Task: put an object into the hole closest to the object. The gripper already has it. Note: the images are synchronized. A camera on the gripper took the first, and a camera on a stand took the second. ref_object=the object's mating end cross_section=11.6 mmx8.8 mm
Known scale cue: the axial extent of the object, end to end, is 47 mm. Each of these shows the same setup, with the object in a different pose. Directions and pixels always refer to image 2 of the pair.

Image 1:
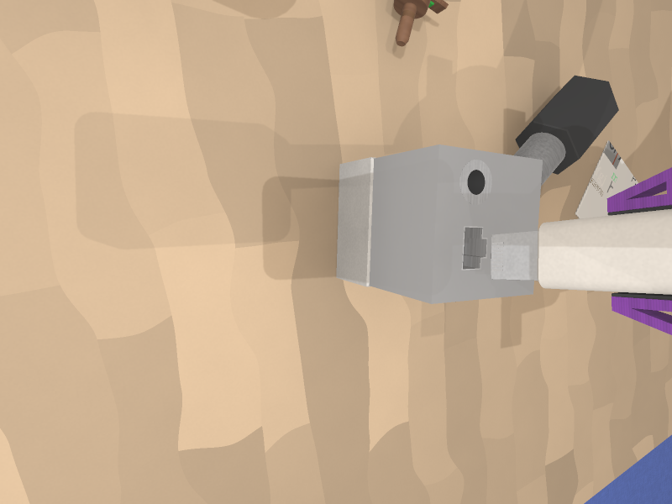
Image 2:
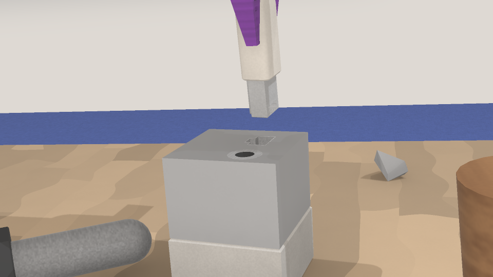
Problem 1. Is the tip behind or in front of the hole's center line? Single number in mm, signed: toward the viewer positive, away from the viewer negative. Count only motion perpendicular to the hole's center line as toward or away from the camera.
-1.0
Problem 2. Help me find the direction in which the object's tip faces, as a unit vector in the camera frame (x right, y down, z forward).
[0.10, 0.93, 0.36]

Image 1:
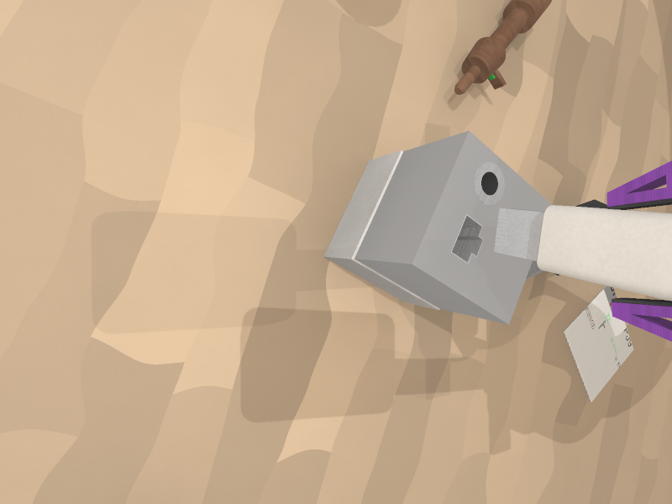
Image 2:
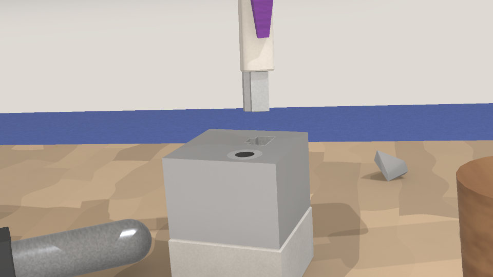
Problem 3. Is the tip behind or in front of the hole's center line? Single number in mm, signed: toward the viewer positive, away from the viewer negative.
2.5
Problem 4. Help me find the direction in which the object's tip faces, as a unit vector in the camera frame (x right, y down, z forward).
[0.03, 0.99, 0.11]

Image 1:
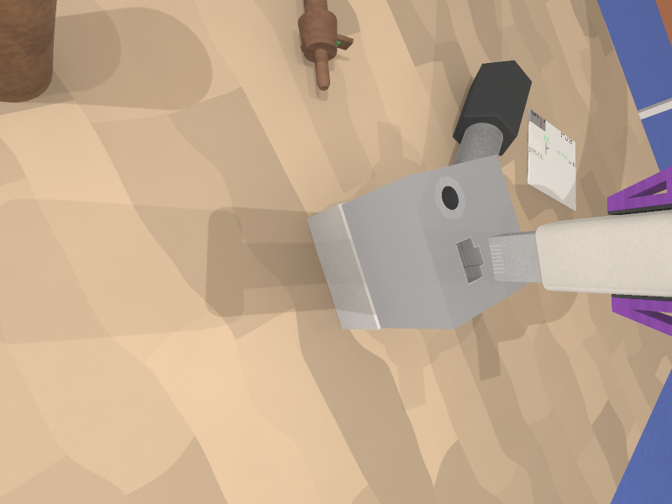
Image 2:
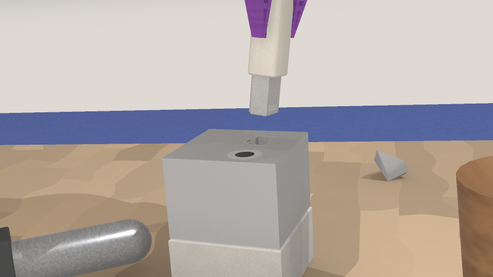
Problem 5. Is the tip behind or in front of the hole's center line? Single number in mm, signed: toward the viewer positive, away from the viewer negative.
0.6
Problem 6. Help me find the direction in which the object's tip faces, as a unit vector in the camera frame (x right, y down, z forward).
[-0.08, 0.97, 0.21]
